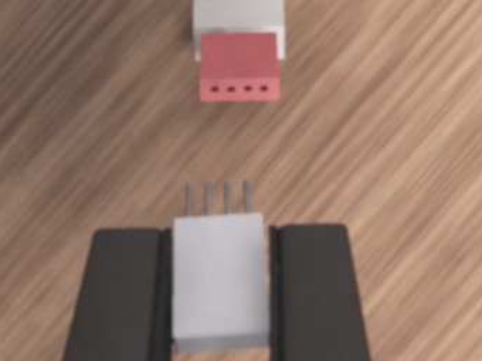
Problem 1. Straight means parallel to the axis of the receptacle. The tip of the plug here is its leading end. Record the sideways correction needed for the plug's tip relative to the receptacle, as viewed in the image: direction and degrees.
Right, 2°

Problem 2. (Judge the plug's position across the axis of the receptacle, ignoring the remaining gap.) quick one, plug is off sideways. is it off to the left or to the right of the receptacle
to the left

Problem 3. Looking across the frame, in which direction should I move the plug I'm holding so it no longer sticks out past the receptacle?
To the right.

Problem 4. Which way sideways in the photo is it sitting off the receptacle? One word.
left

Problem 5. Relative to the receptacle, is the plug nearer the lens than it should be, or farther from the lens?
Nearer

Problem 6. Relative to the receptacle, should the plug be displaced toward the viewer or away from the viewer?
Away from the viewer
